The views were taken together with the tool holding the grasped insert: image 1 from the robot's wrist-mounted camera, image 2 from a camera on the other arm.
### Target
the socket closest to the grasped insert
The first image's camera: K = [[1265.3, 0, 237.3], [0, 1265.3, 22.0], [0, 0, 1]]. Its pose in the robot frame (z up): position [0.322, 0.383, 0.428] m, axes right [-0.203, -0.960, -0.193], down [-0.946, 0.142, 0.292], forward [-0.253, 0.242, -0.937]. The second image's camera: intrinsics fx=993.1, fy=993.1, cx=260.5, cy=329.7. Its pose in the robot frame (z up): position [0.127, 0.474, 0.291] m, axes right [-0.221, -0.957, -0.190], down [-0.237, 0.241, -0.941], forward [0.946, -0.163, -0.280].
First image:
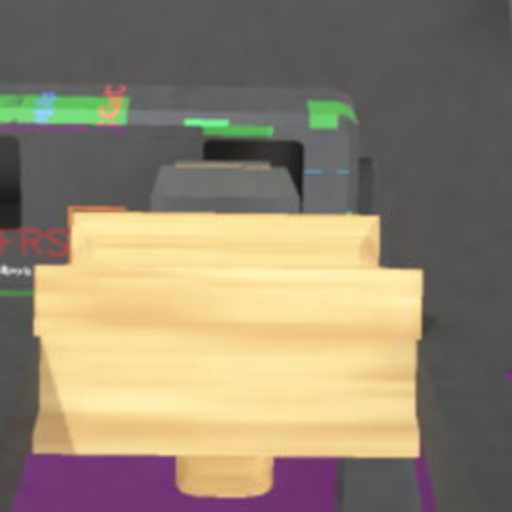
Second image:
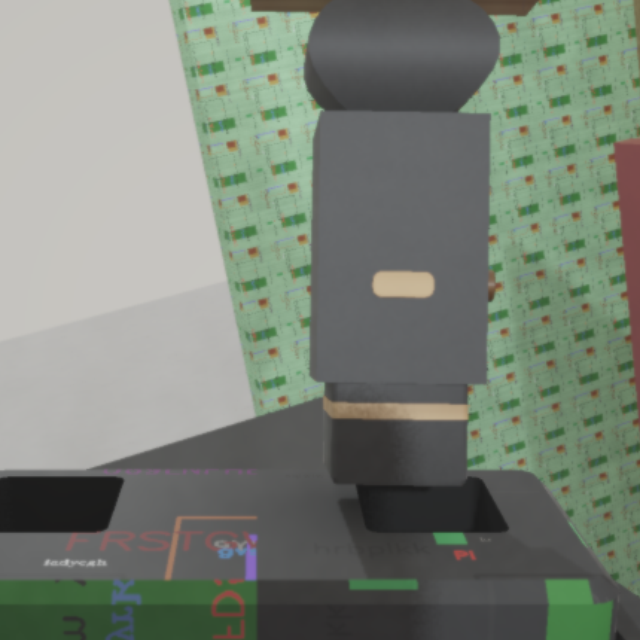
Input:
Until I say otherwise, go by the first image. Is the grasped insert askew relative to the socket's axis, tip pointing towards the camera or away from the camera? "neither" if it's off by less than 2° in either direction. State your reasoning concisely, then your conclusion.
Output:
If it were straight, the grasped insert would be seen about 23° from end-on
It's seen about 9° from end-on
Its rear end leans 23 - 9 = 14° towards the camera, so its tip points away from the camera
Final answer: Away

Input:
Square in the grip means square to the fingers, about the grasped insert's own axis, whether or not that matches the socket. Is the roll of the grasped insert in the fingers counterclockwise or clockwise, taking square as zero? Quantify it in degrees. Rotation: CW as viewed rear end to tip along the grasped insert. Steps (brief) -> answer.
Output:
Across its tip, its midline runs from [177, 207] to [267, 208]
Square in the fingers, that would run from [177, 207] to [267, 208]
So it's rolled about 0°
Final answer: 0°

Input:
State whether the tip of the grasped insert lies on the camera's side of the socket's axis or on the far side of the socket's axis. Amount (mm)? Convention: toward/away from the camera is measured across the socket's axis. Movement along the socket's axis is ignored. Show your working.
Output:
The first image: tip at [222, 207], socket at [252, 187]
The second image: tip at [390, 476], socket at [427, 502]
Let g be the gap along the axis, d the offset away from the first image's camera, and s the offset to the right in the first image
s ≈ -5.2 mm
In the first image it looks 3.3 mm out along the axis: 0.38 g + 0.92 d + 0.03 s = 3.3
In the second image it looks 3.0 mm out along the axis: 0.92 g - 0.39 d + 0.08 s = 3.0
Solving: g = 4.5 mm, d = 1.9 mm
Final answer: Far side, 1.9 mm
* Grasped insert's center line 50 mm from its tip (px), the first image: [224, 268]
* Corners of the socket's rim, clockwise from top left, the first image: [202, 139], [304, 140], [301, 235], [201, 233]
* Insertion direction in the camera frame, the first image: [0.00, -0.26, 0.97]
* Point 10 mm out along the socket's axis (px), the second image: [430, 429]
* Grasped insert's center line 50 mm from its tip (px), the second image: [396, 82]
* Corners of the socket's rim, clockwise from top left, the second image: [353, 476], [480, 476], [511, 532], [366, 532]
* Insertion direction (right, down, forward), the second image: [0.00, 0.97, 0.24]
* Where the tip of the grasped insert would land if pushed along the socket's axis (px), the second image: [389, 509]
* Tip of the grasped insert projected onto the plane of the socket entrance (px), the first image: [222, 197]
